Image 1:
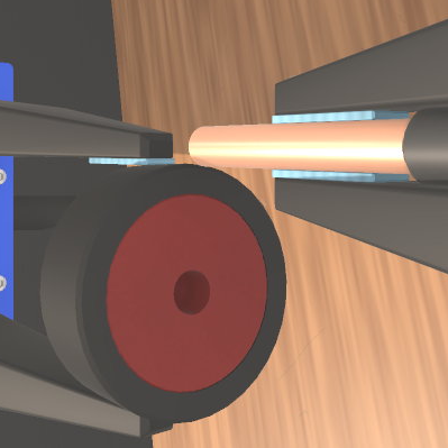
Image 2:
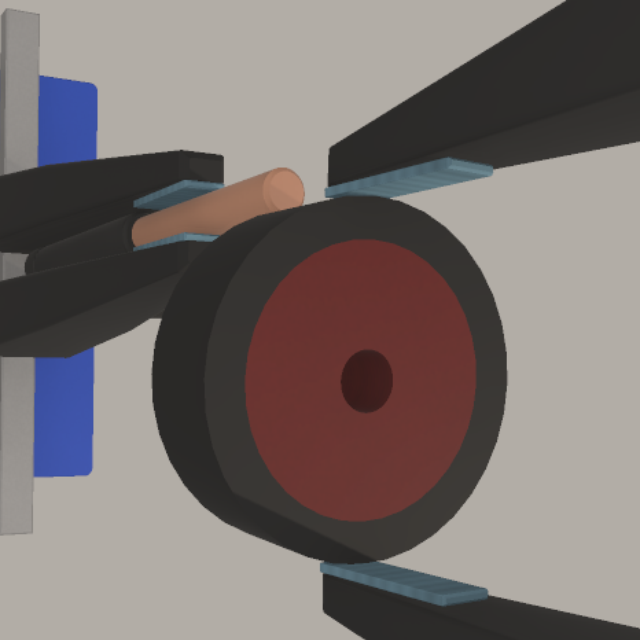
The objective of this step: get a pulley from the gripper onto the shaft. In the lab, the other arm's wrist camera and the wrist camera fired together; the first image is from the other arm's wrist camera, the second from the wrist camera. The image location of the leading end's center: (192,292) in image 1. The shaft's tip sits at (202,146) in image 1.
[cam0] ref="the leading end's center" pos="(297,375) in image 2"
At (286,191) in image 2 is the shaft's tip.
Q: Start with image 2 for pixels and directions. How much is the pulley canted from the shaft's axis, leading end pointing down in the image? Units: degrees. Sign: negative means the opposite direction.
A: -2

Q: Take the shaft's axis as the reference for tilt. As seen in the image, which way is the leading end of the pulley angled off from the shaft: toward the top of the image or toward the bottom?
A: top

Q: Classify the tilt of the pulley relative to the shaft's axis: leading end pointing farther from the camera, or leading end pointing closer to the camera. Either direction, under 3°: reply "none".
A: none
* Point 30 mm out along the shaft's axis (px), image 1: (115,146)
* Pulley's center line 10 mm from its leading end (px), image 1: (161,285)
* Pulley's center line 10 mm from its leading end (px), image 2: (342,379)
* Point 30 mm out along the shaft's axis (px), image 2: (445,140)
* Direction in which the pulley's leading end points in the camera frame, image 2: [-0.37, -0.04, 0.93]
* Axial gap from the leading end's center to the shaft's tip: 1 mm
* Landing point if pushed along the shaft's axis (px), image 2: (291,375)
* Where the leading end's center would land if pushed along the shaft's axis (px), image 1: (197,293)
